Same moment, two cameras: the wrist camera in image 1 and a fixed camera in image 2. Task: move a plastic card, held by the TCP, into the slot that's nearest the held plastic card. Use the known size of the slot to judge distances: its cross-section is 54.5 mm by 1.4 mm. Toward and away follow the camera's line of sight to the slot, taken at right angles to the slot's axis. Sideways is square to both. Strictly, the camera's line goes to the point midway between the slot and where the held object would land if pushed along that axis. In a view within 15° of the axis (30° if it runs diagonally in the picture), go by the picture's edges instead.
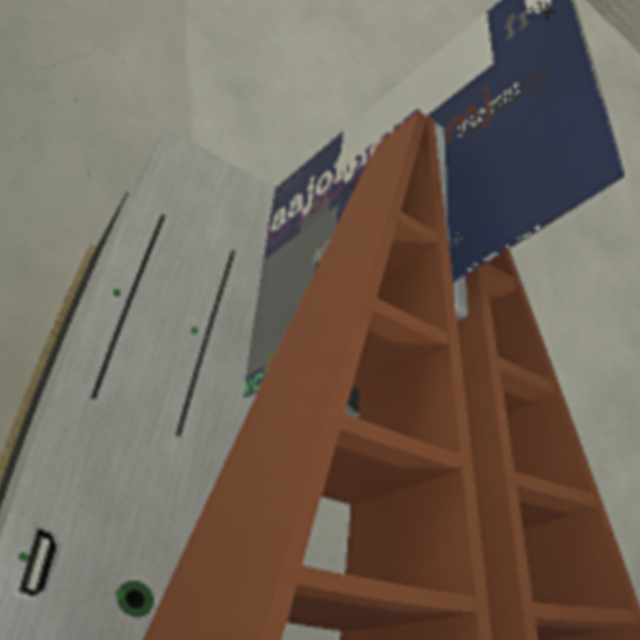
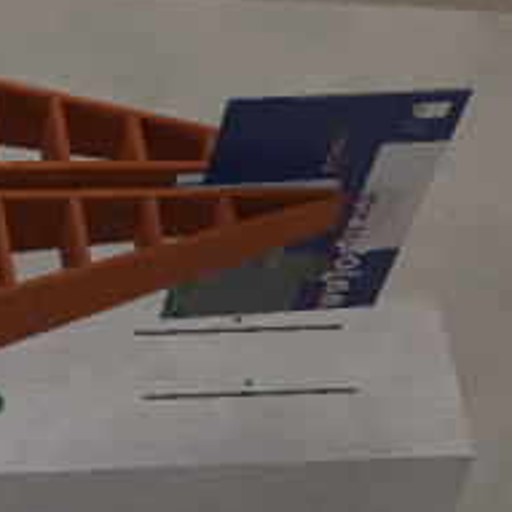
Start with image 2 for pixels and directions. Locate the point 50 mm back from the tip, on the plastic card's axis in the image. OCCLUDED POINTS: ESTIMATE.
(313, 192)

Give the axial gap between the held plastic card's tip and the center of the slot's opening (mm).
32.0 mm

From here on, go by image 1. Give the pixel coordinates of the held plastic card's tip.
(260, 283)

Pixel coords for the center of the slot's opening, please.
(206, 336)

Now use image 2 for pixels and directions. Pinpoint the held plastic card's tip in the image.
(267, 312)

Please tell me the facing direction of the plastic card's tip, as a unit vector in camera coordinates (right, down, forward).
[-0.14, 0.49, 0.86]

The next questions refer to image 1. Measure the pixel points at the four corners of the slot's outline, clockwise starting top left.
(230, 251), (235, 254), (181, 433), (176, 431)

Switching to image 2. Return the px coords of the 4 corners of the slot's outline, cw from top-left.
(147, 395), (351, 388), (352, 392), (147, 399)

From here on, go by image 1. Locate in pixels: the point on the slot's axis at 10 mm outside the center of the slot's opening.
(222, 322)

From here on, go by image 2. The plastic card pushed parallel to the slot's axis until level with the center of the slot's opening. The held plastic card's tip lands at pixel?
(251, 393)

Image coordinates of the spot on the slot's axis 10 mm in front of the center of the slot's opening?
(255, 369)

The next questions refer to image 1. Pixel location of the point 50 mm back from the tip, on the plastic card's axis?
(423, 165)

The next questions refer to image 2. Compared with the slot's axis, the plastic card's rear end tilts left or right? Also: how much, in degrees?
right, 6 degrees

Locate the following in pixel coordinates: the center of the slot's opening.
(250, 393)

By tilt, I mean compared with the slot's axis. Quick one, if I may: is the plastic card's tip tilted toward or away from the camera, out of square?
Away

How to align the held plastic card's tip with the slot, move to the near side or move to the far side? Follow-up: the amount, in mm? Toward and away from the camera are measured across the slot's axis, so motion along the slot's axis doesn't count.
near side, 0.2 mm

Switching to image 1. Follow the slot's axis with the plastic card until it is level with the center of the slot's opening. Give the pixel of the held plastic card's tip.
(206, 335)

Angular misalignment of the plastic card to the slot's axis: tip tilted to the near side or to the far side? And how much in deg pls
near side, 7 degrees

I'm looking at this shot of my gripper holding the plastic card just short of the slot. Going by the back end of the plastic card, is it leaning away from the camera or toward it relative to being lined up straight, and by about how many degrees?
Away from the camera, 7°
